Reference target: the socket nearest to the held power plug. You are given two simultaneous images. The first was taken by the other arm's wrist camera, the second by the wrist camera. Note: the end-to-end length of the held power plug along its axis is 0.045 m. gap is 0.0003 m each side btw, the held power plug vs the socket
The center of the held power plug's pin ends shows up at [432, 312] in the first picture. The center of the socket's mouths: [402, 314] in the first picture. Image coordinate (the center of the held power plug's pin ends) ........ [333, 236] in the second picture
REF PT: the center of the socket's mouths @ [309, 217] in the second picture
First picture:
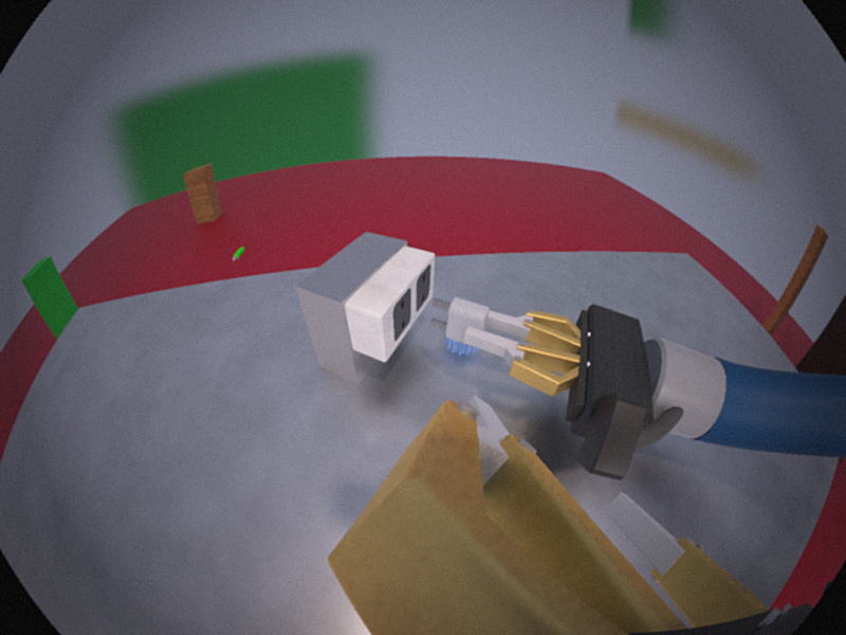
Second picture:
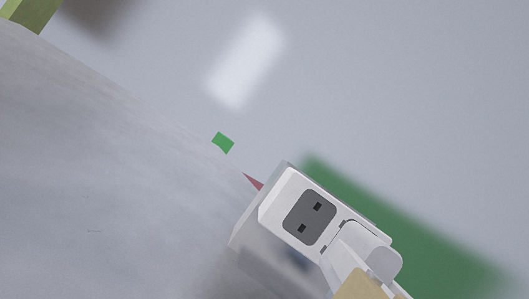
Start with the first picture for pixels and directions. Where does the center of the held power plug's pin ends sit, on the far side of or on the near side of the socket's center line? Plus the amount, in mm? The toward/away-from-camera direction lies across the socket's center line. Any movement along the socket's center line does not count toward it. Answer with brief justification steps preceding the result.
The first picture: tip at [432, 312], socket at [402, 314]
The second picture: tip at [333, 236], socket at [309, 217]
Let g be the gap along the axis, d the offset away from the first picture's camera, and s the offset downward in the first picture
s ≈ -10.0 mm
In the first picture it looks 23.1 mm out along the axis: 0.94 g + 0.35 d + 0.01 s = 23.1
In the second picture it looks 19.1 mm out along the axis: 0.4 g + 0.83 d - 0.39 s = 19.1
Solving: g = 21.8 mm, d = 7.8 mm
Answer: 7.8 mm to the far side
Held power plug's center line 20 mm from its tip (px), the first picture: [455, 319]
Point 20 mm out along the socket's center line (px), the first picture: [424, 322]
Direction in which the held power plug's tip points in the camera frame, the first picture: [-0.91, -0.29, 0.29]
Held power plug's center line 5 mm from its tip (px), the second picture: [336, 240]
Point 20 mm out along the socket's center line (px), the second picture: [316, 227]
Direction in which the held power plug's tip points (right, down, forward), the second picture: [0.00, 0.00, 1.00]
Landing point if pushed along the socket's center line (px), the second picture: [323, 224]
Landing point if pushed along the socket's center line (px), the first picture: [409, 304]
